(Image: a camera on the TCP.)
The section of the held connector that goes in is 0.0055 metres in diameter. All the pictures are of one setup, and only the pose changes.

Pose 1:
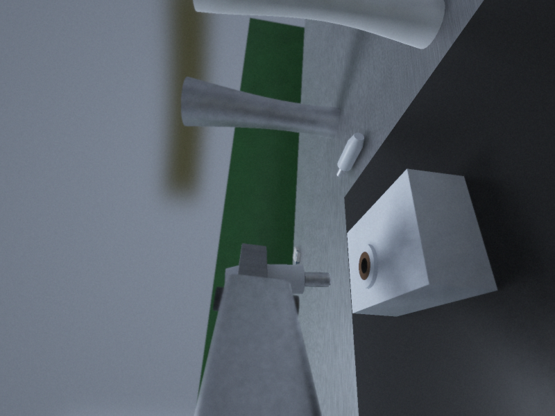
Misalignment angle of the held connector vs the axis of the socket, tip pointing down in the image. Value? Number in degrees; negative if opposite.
-4
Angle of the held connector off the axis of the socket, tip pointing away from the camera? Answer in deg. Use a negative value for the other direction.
0
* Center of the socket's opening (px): x=364, y=265
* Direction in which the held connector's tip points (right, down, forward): [0.99, 0.04, 0.12]
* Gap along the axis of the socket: 12.1 mm

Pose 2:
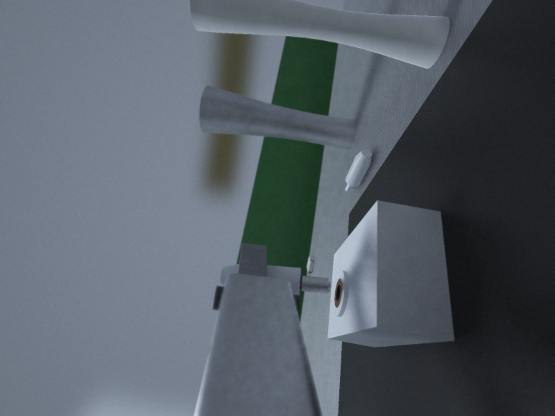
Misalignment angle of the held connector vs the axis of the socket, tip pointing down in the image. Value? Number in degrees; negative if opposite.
-5
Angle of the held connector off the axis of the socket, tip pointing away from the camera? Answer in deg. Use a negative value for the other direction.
-7
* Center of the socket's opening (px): x=338, y=292
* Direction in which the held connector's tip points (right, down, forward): [0.99, 0.06, -0.11]
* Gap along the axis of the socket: 4.1 mm

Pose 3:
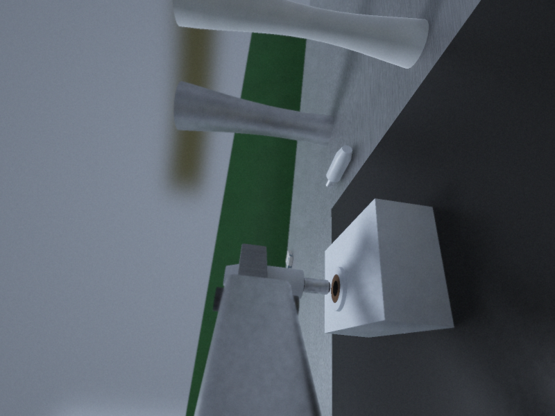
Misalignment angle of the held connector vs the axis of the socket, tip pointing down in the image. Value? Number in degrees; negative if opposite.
0
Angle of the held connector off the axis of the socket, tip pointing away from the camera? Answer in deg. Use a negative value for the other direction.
0
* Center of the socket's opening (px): x=335, y=288
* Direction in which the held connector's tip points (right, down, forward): [0.99, 0.14, 0.10]
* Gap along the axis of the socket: 2.5 mm

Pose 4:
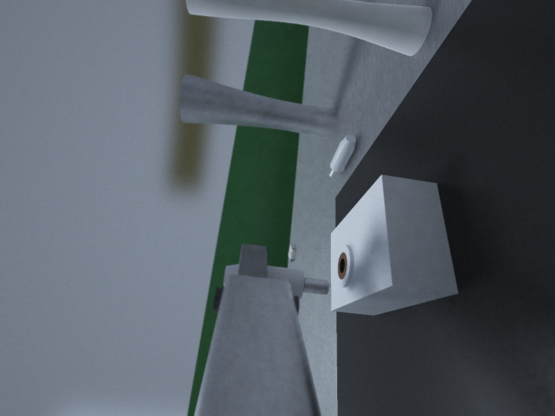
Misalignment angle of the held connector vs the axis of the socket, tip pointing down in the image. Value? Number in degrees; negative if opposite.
0
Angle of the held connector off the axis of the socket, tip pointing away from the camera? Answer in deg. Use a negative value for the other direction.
0
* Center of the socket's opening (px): x=342, y=265
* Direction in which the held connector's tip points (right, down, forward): [0.99, 0.14, 0.10]
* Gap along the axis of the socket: 5.3 mm

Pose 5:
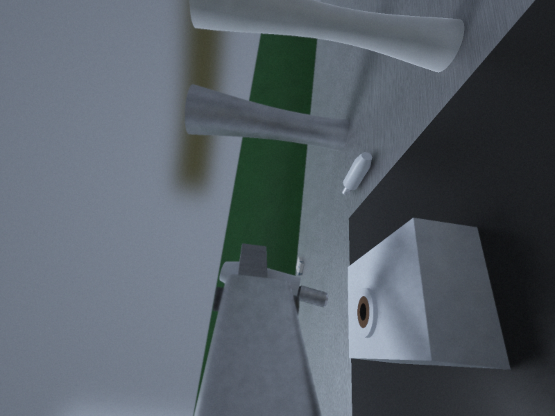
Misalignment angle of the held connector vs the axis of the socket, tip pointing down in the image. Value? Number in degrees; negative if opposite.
9
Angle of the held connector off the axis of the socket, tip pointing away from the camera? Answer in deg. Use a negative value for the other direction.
-9
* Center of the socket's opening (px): x=363, y=311
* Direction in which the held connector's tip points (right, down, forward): [0.96, 0.24, -0.11]
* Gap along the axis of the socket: 12.5 mm

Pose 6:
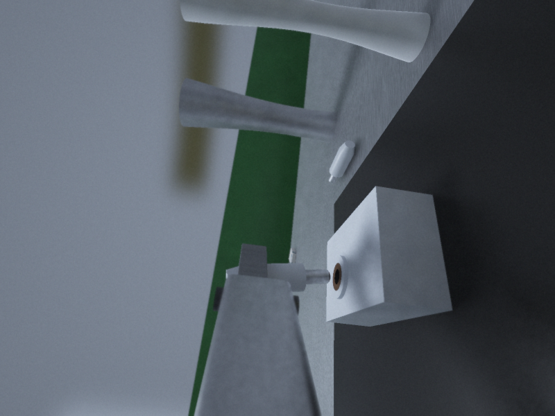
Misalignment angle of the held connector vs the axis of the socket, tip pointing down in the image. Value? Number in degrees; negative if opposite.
-8
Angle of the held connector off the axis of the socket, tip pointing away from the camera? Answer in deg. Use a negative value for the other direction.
6
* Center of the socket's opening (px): x=337, y=276
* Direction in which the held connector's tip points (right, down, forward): [0.98, 0.02, 0.21]
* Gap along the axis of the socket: 2.8 mm
